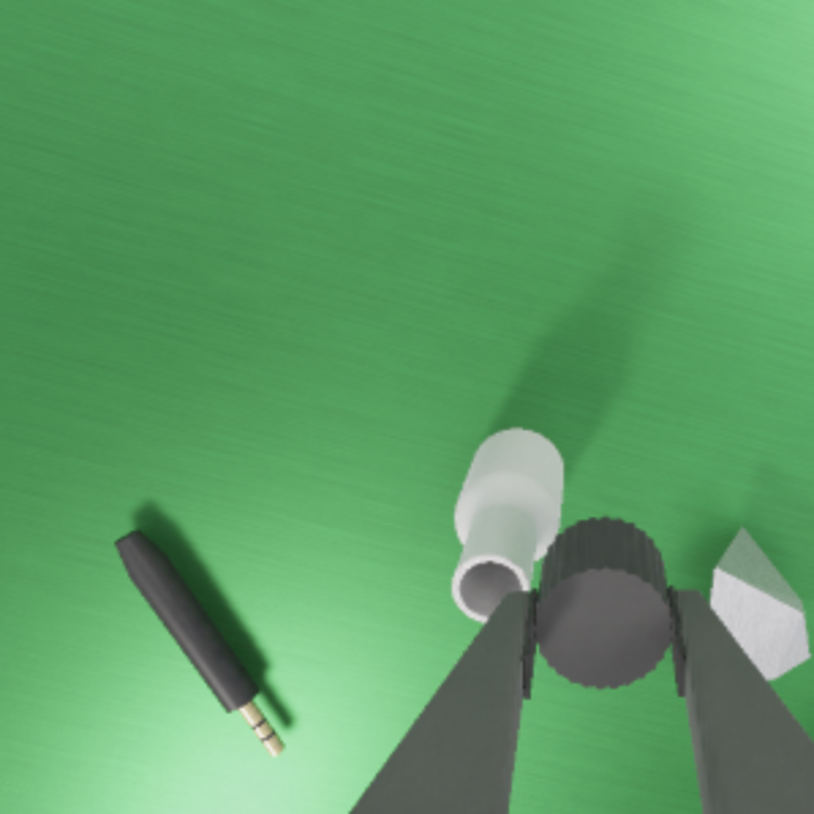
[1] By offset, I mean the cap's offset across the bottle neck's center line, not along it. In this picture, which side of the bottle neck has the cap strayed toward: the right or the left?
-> It has strayed toward the right.

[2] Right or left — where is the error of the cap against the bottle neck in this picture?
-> Right

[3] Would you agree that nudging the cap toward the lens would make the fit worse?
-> Yes

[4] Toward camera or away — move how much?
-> 8.3 mm away from the camera.

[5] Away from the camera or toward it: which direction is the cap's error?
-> Toward the camera.
